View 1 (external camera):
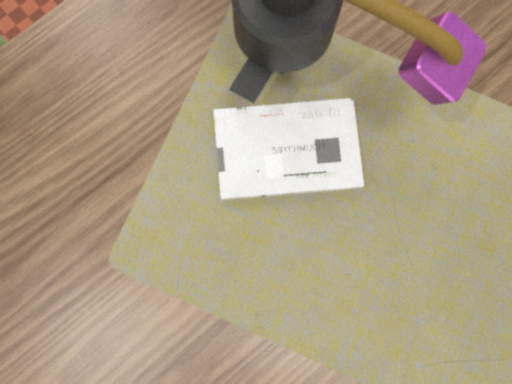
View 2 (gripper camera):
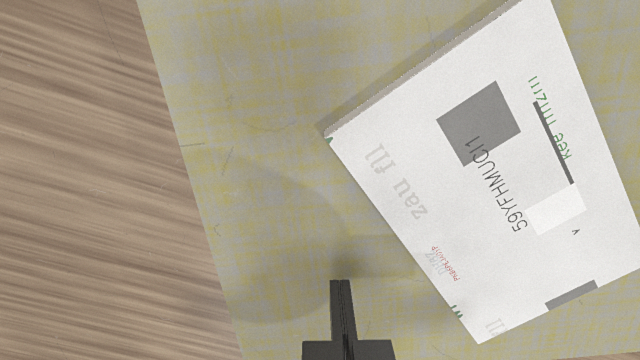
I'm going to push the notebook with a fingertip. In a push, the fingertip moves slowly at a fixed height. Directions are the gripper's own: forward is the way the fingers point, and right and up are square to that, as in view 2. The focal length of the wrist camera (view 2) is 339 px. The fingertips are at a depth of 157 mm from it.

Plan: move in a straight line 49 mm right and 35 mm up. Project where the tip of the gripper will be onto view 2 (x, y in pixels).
[456, 226]

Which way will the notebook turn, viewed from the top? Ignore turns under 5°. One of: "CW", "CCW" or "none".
none

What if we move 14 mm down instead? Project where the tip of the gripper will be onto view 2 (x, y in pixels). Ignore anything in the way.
[338, 315]

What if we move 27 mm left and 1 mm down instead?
[280, 294]

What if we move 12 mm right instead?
[365, 291]
